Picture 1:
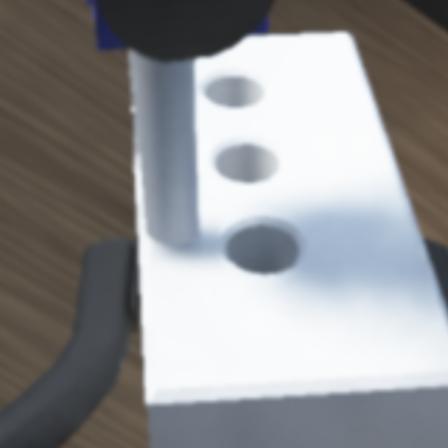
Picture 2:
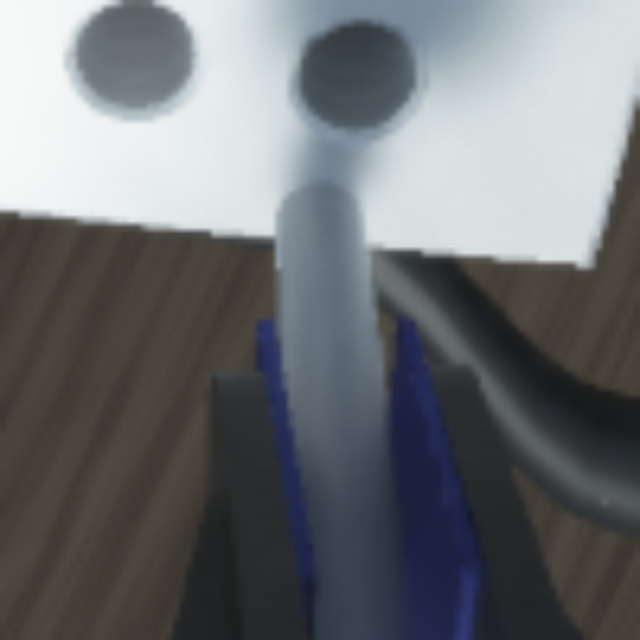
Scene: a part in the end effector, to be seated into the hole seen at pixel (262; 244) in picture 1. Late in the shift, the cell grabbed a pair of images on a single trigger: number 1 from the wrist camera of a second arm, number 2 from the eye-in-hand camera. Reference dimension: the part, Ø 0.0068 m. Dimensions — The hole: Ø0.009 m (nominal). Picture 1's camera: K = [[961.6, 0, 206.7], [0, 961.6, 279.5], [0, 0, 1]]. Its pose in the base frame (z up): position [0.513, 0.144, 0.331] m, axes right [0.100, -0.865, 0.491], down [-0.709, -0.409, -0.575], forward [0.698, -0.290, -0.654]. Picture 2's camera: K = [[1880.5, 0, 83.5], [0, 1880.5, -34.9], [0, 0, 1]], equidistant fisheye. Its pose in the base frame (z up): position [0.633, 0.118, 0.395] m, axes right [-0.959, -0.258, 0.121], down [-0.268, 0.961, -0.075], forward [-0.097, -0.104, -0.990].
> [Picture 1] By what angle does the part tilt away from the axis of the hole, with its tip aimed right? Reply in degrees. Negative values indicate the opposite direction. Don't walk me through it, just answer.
+1
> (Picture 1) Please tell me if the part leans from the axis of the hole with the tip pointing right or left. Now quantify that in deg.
Right, 1°
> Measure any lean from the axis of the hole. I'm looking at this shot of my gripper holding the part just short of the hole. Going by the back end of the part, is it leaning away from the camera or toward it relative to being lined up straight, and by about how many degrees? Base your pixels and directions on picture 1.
Away from the camera, 2°
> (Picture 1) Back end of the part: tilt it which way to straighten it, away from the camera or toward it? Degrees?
Toward the camera, 2°
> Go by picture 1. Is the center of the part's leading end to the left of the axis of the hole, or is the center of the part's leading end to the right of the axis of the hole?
Left
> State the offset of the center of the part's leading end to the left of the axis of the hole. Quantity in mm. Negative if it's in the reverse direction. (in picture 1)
+10.8
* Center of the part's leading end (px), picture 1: [172, 226]
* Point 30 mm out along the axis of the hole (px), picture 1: [276, 22]
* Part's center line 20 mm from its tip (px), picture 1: [163, 80]
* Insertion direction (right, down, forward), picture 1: [0.00, 0.70, 0.71]
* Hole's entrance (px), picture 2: [358, 82]
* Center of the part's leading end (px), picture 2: [319, 221]
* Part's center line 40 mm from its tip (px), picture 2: [349, 592]
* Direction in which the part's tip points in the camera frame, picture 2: [0.06, -0.42, 0.90]
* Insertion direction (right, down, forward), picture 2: [0.02, -0.41, 0.91]
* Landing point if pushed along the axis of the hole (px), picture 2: [316, 204]
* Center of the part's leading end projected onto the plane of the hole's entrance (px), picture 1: [173, 241]
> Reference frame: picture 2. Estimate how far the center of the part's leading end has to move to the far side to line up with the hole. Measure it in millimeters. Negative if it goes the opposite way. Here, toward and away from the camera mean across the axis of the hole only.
-9.7
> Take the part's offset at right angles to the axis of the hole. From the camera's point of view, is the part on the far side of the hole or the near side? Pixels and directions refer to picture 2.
The far side
